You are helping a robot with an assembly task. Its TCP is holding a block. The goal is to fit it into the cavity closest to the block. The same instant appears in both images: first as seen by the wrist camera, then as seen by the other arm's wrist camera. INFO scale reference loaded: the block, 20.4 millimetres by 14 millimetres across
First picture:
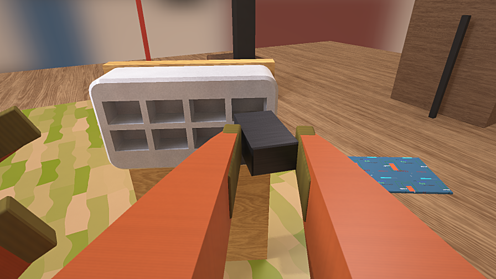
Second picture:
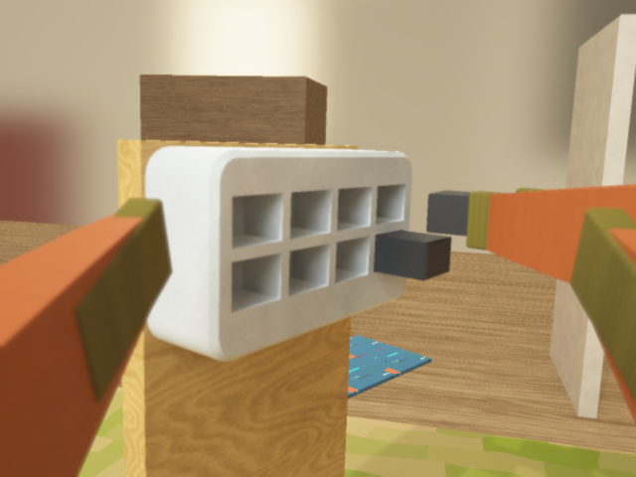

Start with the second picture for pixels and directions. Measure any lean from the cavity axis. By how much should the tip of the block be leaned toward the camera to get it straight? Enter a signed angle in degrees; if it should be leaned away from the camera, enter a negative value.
-10°

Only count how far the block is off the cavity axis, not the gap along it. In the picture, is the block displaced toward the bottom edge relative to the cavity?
Yes

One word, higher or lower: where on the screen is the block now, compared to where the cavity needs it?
lower

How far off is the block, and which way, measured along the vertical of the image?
0.8 mm toward the bottom
